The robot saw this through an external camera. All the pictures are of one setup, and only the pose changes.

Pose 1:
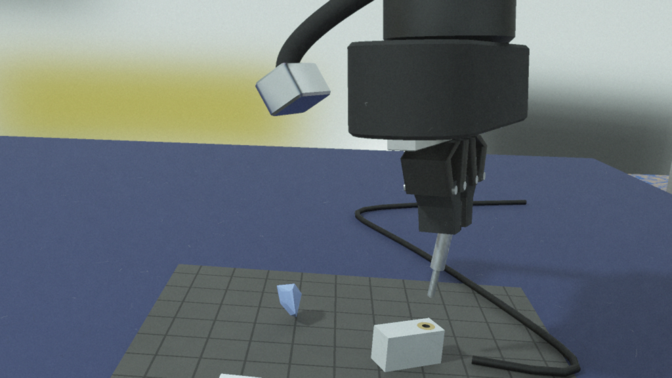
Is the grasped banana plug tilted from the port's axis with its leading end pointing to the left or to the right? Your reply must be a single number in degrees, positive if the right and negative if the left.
-6
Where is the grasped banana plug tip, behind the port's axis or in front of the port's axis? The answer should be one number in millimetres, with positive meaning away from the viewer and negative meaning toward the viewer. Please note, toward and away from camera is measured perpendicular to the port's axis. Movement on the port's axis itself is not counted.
-3.5
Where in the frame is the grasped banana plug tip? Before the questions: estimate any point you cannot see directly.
x=430, y=296
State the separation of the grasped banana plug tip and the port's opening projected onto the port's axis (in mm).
19.7 mm

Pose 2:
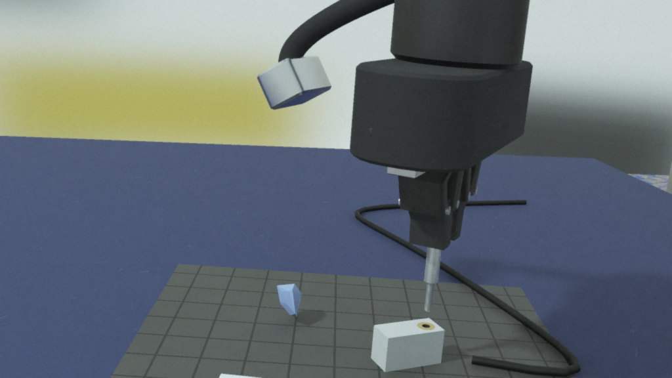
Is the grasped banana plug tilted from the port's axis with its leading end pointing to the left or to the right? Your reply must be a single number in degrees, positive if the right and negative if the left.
0
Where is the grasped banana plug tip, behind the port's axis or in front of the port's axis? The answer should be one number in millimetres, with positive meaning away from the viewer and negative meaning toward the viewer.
0.0
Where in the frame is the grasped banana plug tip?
x=427, y=310
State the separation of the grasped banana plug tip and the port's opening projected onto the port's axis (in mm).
9.5 mm

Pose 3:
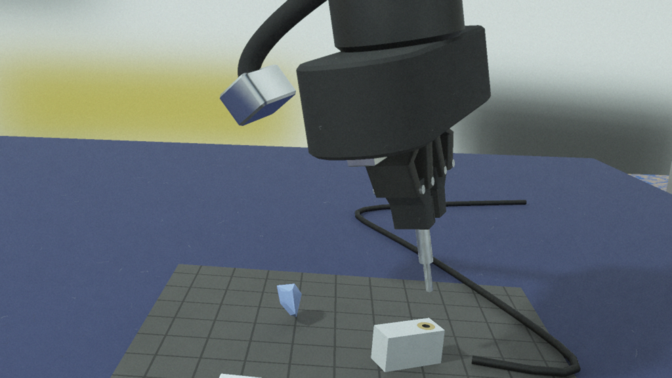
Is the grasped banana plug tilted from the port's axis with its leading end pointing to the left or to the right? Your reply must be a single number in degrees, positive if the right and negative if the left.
12
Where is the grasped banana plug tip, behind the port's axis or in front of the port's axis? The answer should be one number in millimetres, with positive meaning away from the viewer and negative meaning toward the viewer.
1.5
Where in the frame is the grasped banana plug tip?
x=429, y=291
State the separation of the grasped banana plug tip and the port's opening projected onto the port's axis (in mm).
20.5 mm

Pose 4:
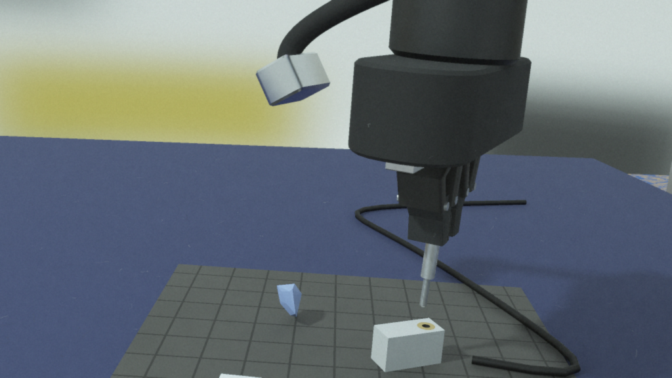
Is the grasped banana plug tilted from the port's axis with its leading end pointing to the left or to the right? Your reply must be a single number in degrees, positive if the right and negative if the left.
-3
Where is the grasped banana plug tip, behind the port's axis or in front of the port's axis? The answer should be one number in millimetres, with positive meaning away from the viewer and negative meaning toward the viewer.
0.9
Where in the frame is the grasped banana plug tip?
x=422, y=306
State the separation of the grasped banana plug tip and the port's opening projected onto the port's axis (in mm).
11.5 mm

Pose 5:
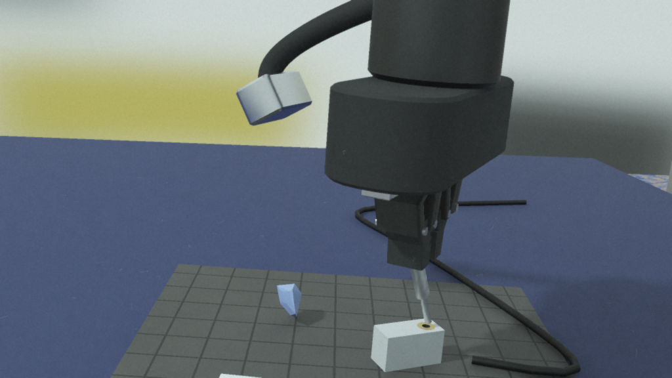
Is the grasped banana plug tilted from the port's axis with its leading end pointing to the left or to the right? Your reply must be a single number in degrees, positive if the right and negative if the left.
15
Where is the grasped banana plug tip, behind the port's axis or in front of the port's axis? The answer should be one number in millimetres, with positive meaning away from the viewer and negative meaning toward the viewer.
-0.3
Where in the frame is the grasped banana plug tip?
x=428, y=322
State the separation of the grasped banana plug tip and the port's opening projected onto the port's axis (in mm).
2.3 mm

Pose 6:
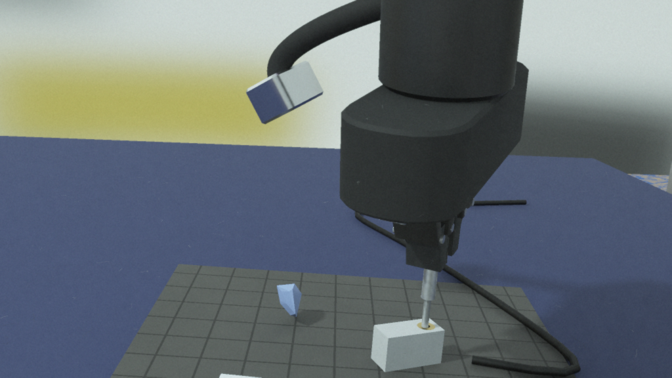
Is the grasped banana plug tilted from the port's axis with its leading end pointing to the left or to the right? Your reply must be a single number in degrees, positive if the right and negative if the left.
0
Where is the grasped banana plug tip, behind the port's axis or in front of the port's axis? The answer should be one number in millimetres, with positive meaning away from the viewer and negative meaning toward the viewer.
-2.2
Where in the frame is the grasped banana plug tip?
x=424, y=327
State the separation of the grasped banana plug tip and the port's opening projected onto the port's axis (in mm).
0.2 mm

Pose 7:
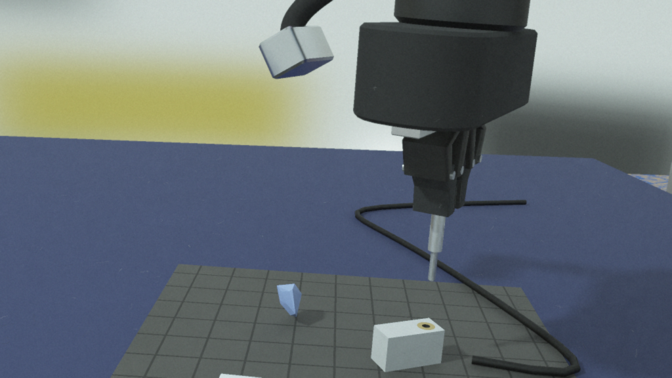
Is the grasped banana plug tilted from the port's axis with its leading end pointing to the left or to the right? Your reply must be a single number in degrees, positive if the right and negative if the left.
0
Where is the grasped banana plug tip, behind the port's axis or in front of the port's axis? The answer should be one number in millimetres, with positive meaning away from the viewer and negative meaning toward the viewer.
-0.1
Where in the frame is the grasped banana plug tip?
x=431, y=280
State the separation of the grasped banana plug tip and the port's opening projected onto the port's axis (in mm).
27.9 mm

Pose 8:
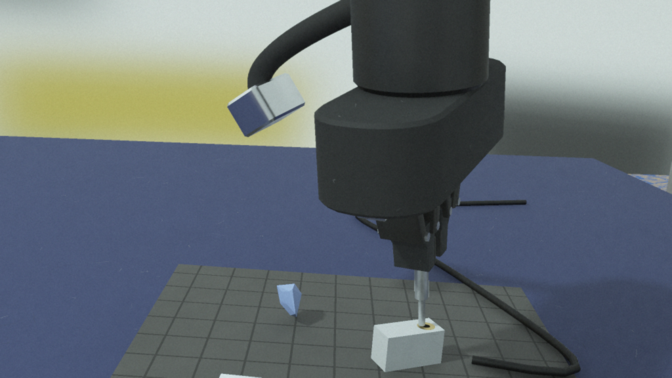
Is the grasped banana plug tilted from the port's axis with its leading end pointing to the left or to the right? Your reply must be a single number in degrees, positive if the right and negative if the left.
6
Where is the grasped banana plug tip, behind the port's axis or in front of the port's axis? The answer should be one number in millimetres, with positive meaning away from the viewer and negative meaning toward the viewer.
-1.0
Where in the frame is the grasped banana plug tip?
x=421, y=325
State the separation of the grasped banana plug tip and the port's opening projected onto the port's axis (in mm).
0.6 mm
